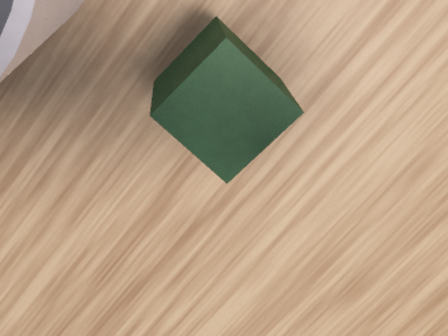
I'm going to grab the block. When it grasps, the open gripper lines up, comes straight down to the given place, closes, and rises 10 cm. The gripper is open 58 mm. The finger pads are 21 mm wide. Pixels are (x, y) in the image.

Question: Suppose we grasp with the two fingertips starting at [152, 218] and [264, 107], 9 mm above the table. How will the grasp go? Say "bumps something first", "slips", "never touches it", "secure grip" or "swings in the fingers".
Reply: bumps something first
